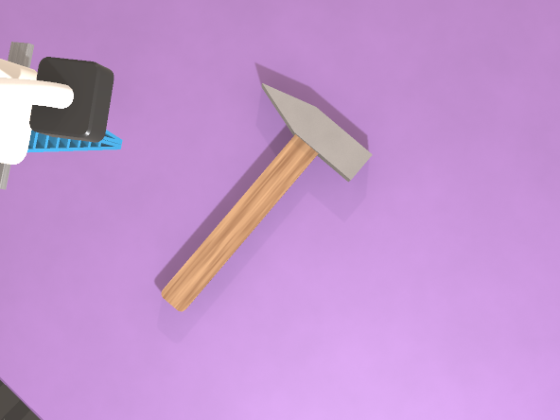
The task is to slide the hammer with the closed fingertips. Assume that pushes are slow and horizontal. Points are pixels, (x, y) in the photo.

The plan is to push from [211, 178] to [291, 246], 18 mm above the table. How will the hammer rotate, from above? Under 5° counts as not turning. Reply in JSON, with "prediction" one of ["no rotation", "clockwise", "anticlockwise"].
{"prediction": "anticlockwise"}
